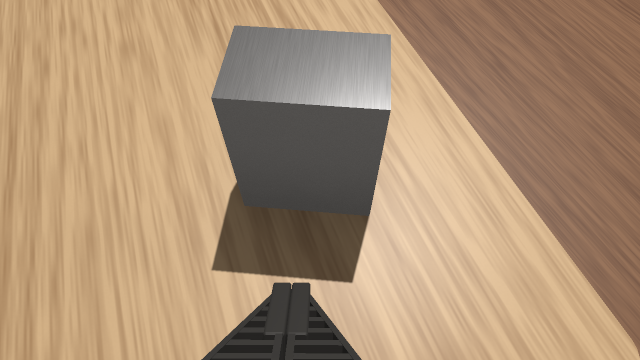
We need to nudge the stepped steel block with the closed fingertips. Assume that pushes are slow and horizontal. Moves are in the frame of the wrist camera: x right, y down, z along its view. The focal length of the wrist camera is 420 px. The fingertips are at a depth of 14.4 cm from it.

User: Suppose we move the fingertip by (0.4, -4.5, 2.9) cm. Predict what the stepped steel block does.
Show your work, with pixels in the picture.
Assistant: The push goes from (292, 308) to (307, 177).
In the picture, it goes mostly up.
The center of mass is at (312, 116). Projected to the push's height, it's at (313, 133).
The push's line passes through the center of mass.
Pushing up, through the center of mass, slides it with almost no turn.
Answer: It slides along with almost no turn.

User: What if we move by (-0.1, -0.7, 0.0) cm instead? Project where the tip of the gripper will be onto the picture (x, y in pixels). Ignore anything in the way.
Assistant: (290, 288)

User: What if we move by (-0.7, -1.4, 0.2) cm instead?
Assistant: (273, 266)

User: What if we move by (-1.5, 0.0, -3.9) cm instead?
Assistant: (224, 355)

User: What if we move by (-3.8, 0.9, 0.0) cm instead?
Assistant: (182, 335)
